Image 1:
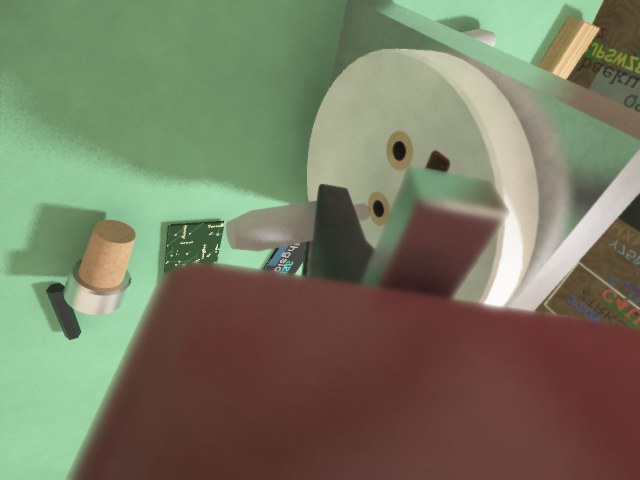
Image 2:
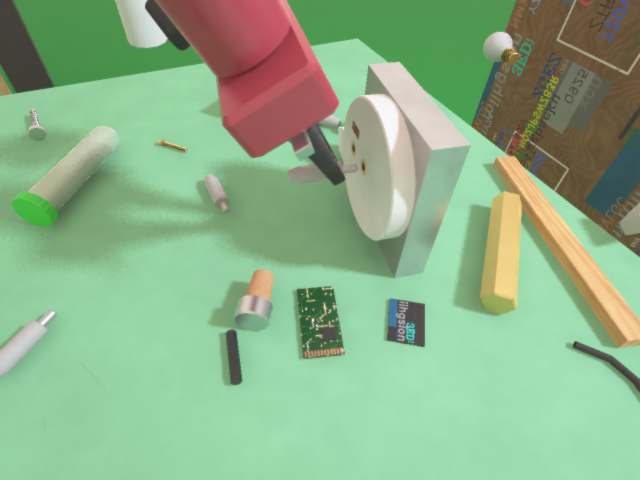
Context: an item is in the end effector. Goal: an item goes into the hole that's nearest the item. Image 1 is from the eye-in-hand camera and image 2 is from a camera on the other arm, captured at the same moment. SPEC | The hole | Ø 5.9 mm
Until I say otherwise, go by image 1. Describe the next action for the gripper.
It's lined up and straight, so slide it straight in.
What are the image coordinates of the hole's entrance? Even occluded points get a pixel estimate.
(378, 208)
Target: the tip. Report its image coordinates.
(366, 211)
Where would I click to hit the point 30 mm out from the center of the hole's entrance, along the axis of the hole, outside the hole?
(299, 224)
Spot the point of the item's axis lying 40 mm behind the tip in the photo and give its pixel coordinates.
(252, 231)
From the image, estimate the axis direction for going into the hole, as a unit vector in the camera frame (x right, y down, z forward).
[0.86, -0.20, 0.47]
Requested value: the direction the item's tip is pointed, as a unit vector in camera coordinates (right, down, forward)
[0.86, -0.18, 0.48]
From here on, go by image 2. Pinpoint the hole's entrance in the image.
(363, 166)
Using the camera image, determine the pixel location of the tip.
(356, 167)
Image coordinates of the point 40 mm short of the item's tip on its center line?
(298, 175)
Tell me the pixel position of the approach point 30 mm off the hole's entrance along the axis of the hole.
(320, 172)
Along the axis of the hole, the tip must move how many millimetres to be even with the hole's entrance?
5.0 mm
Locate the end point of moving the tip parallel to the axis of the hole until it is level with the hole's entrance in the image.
(363, 167)
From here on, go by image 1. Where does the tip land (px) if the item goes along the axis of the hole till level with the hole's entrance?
(378, 208)
